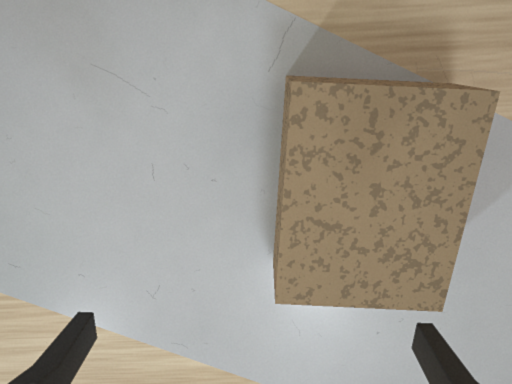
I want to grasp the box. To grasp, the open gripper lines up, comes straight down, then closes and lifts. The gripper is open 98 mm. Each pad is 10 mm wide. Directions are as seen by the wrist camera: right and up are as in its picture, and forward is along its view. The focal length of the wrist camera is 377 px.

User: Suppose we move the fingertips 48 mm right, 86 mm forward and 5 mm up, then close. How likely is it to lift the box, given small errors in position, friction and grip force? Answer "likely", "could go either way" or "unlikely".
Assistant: likely

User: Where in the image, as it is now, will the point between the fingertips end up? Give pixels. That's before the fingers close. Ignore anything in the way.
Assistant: (344, 262)

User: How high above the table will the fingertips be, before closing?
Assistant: 8 mm

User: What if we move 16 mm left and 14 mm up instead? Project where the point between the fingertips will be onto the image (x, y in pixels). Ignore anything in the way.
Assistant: (203, 286)

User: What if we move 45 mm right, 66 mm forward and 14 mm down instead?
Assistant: (347, 309)

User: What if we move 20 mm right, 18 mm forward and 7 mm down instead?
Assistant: (310, 331)

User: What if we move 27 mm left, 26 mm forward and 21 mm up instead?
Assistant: (182, 249)
